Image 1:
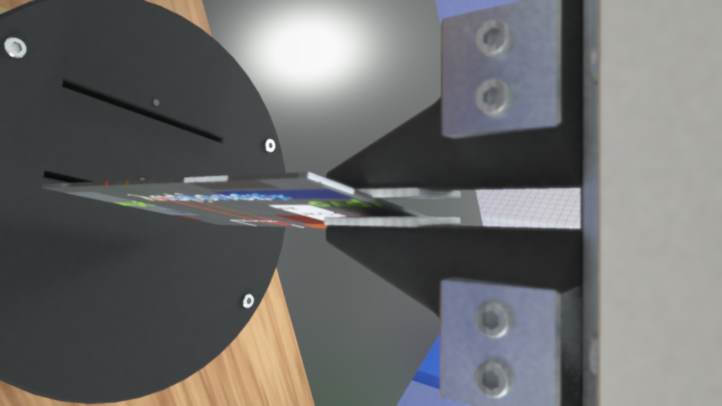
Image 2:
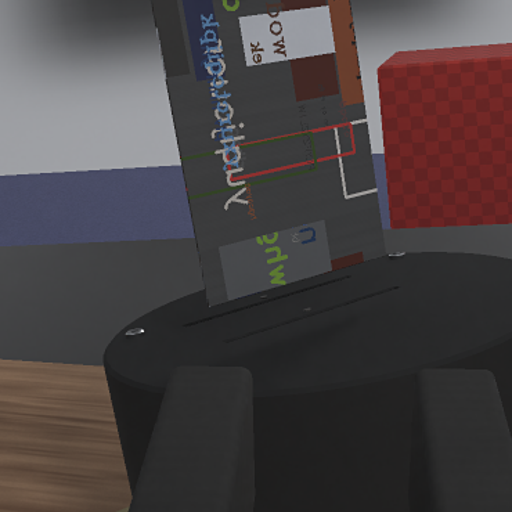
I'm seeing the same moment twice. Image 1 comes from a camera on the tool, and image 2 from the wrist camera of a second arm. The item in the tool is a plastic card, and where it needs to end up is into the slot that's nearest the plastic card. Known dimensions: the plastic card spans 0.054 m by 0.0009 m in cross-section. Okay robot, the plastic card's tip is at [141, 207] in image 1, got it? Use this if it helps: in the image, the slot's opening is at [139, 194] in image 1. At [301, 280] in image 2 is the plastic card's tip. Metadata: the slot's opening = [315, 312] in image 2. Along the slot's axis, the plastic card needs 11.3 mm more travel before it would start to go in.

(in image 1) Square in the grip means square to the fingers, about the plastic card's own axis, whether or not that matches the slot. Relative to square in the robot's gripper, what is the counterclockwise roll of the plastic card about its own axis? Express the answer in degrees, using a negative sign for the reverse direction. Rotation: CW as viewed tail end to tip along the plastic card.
-11
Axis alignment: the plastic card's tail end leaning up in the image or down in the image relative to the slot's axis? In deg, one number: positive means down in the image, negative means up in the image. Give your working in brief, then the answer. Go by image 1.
Tip at [141, 207]
50 mm back along its center line: [267, 208]
If it were straight, that would be at [267, 208]
The difference has a component of 0.0 px down in the image
At about 4.39 px/mm, that's 0.0 / 4.39 = 0.0 mm
Its tail end leans asin(0.0 / 50) = 0° that way
=> 0
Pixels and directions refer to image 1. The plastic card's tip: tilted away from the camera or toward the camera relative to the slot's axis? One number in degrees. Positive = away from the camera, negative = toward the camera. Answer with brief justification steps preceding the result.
If it were straight, the plastic card would be seen about 32° from end-on
It's seen about 32° from end-on
Its tail end leans 32 - 32 = 0°
=> 0
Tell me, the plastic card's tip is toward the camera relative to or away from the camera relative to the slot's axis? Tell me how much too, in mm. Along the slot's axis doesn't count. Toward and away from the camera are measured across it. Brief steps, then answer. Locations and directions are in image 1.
Image 1: tip at [141, 207], slot at [139, 194]
Image 2: tip at [301, 280], slot at [315, 312]
Let g be the gap along the axis, d the offset away from image 1's camera, and s the offset downward in image 1
s ≈ 3.8 mm
In image 1 it looks 0.6 mm out along the axis: 0.52 g + 0.85 d - 0.02 s = 0.6
In image 2 it looks 9.1 mm out along the axis: 0.96 g + 0.17 d - 0.2 s = 9.1
Solving: g = 11.4 mm, d = -6.2 mm
=> 6.2 mm toward
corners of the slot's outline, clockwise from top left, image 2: [226, 340], [393, 287], [396, 288], [229, 341]
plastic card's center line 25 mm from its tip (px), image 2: [286, 186]
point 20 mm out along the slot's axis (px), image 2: [304, 241]
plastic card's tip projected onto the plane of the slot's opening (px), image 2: [308, 321]
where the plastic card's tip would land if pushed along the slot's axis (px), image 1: [120, 207]
